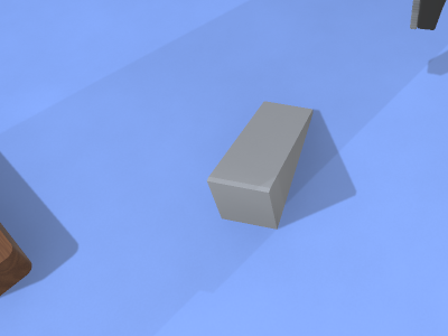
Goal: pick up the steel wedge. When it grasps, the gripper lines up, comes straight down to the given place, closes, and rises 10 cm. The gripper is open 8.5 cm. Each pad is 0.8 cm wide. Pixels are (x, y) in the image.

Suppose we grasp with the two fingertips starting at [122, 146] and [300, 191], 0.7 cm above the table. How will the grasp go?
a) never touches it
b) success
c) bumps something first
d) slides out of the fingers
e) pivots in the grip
b
